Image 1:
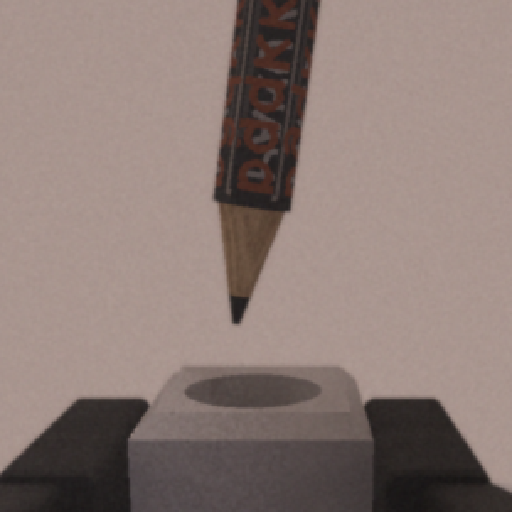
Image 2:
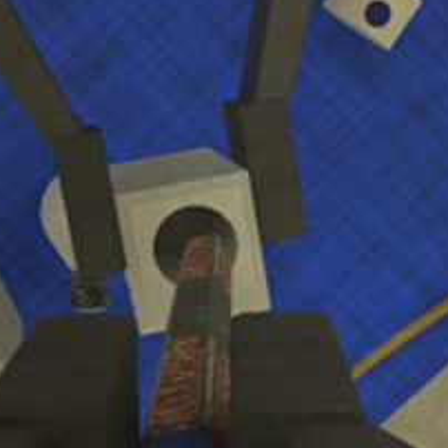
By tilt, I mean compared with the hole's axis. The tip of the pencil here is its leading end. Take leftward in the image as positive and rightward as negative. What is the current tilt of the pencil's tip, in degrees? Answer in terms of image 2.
-8.1°
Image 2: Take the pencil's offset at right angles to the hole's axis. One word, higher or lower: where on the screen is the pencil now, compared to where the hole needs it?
higher
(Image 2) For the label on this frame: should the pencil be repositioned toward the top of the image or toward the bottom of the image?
Bottom
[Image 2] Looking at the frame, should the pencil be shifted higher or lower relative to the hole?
Lower
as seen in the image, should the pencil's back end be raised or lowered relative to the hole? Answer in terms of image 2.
it should be raised.
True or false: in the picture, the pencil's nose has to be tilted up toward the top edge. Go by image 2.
False
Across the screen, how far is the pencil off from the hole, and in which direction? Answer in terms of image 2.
1.5 mm to the right
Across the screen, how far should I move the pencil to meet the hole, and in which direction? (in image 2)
1.5 mm to the left
